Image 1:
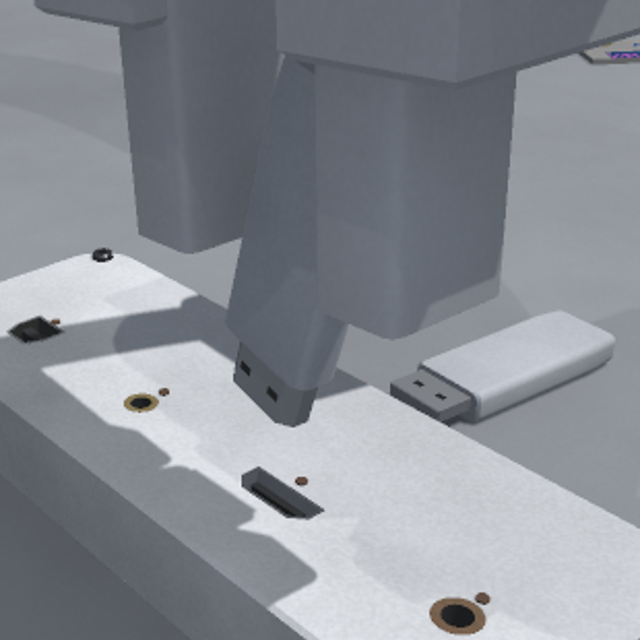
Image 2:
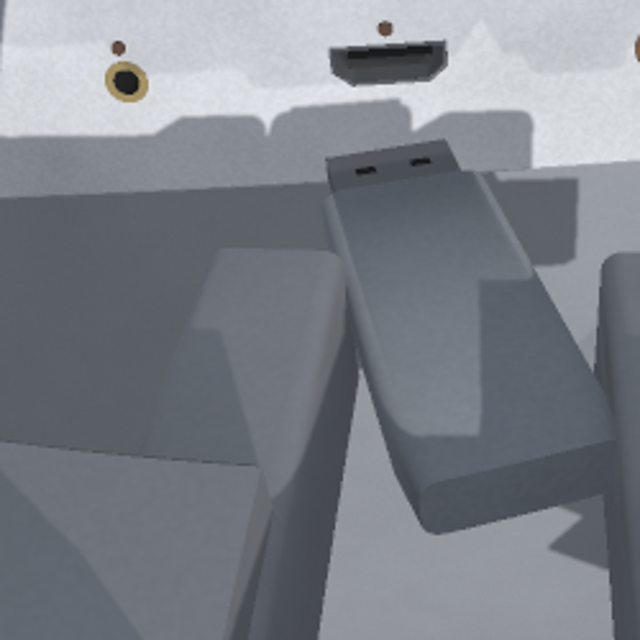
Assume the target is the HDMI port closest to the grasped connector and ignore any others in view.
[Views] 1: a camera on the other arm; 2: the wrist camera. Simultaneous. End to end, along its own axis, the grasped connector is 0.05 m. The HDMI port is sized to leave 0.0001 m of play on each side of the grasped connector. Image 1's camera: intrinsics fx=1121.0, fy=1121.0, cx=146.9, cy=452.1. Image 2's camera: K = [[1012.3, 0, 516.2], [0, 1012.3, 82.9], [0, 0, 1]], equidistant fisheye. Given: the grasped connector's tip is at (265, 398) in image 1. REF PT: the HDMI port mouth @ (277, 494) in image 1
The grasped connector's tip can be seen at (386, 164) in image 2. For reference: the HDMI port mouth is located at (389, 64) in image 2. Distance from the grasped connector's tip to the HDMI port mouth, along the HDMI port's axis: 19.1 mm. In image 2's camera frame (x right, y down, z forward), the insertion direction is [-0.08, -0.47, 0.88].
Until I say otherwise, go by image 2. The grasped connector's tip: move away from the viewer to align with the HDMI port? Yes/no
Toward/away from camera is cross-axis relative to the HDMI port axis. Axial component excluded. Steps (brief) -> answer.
Image 2: leading end at (386, 164), HDMI port at (389, 64)
Image 1: leading end at (265, 398), HDMI port at (277, 494)
Let g be the gap along the axis, d the offset away from image 2's camera, and s the offset to the right in image 2
s ≈ 0.6 mm
In image 2 it looks 11.5 mm out along the axis: 0.46 g + 0.89 d = 11.5
In image 1 it looks 14.0 mm out along the axis: 0.8 g - 0.34 d - 0.49 s = 14.0
Solving: g = 19.2 mm, d = 3.0 mm
So: no
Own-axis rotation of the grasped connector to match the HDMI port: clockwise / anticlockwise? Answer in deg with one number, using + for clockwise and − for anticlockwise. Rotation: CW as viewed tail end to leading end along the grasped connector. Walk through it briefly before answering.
Across its leading end, its midline runs from (326, 173) to (445, 154)
Matched to the HDMI port, that would run from (327, 175) to (445, 152)
So it's rolled about 2° clockwise
So: -2
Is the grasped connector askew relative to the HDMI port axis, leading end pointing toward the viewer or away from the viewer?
away
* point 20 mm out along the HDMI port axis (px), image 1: (280, 385)
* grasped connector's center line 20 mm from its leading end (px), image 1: (293, 287)
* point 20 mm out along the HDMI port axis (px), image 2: (383, 145)
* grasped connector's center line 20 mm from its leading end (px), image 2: (428, 265)
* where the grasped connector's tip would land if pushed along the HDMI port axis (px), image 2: (391, 85)
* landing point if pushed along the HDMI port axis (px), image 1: (263, 502)
